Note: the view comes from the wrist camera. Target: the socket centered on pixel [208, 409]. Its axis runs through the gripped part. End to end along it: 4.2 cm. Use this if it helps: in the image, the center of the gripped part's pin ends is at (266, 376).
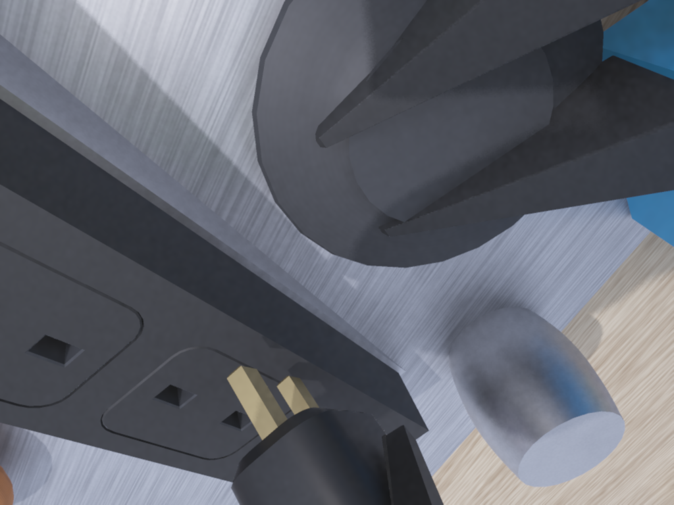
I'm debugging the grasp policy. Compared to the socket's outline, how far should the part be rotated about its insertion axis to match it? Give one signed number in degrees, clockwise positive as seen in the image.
-4°

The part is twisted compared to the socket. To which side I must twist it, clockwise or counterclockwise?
Counterclockwise

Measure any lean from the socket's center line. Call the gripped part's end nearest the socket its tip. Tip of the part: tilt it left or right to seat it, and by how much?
Right by 16°

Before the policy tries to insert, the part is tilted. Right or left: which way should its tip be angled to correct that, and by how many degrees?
Right, 16 degrees

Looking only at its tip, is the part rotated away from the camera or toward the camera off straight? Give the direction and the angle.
Toward the camera, 13°

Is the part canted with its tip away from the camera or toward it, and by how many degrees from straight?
Tip toward the camera, 13°

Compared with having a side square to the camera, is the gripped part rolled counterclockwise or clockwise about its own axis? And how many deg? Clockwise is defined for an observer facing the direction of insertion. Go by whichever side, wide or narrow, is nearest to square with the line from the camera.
counterclockwise, 21°

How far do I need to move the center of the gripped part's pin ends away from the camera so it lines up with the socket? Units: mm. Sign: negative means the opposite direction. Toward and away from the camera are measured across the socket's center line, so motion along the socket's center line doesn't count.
17
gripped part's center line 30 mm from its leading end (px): (340, 495)
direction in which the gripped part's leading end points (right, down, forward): [-0.56, -0.68, 0.47]
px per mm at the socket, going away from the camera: 2.3
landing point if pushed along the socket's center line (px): (259, 353)
